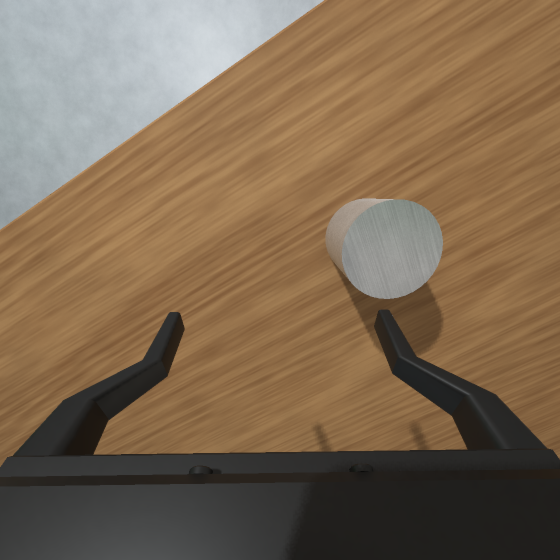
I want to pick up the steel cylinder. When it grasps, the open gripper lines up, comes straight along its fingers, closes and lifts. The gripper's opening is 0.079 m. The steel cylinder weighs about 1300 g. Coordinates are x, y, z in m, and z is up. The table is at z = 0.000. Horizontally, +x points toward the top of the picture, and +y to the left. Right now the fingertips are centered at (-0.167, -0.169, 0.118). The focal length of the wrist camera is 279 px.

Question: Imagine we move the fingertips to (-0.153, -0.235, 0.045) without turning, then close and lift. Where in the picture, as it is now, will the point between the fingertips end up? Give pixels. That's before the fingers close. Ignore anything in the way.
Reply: (381, 252)

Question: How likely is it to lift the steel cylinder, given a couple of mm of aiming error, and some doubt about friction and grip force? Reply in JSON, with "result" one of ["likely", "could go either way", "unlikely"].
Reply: {"result": "likely"}

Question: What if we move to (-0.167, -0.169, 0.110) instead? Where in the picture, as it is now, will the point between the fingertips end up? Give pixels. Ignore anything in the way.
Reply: (279, 312)

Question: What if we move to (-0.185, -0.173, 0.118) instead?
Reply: (289, 358)

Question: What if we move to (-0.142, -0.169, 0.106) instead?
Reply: (279, 255)

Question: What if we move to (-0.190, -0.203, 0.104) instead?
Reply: (349, 351)
